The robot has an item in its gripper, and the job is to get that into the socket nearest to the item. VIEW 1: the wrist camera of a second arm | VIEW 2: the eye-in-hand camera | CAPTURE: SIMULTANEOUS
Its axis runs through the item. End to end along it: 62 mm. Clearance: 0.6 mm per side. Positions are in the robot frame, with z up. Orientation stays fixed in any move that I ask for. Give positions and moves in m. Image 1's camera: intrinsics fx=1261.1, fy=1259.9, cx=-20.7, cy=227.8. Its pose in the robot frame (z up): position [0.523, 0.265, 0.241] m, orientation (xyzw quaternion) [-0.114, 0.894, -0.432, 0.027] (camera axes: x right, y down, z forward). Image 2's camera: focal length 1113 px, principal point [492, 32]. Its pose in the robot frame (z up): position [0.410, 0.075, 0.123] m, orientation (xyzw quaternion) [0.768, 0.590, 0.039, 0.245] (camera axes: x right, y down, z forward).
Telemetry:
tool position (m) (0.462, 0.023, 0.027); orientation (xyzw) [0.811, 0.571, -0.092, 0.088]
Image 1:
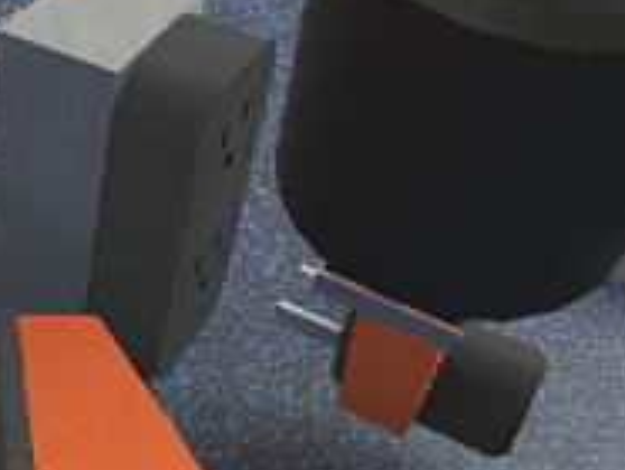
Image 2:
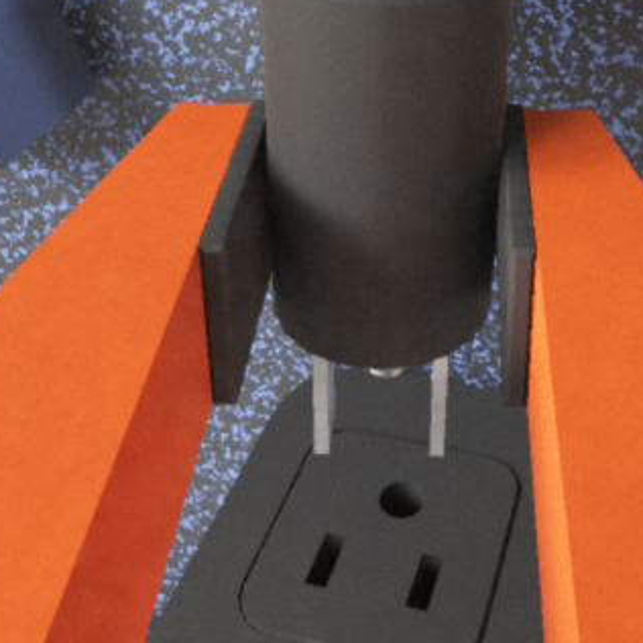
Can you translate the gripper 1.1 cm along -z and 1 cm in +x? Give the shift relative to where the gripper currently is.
(0.010, 0.000, -0.011)
